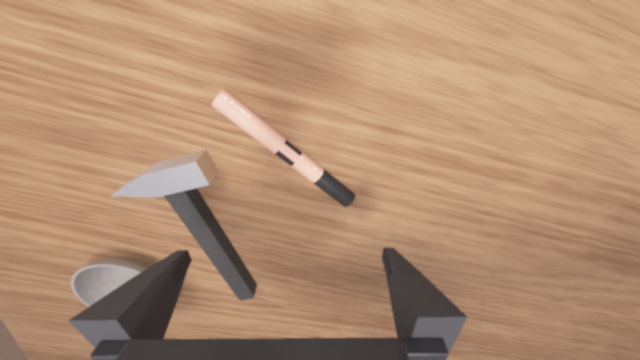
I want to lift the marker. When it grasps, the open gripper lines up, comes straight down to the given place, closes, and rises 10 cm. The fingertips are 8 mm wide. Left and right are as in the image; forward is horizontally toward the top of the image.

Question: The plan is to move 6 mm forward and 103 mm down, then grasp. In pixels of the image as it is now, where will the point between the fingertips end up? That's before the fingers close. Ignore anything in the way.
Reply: (299, 157)

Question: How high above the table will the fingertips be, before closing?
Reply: 3 mm

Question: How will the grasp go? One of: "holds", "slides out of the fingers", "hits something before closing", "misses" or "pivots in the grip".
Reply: holds

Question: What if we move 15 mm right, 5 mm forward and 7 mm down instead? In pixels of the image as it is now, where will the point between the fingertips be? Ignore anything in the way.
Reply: (314, 236)

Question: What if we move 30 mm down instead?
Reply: (290, 217)

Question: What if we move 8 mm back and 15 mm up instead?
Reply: (283, 288)

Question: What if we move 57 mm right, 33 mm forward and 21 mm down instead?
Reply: (392, 180)
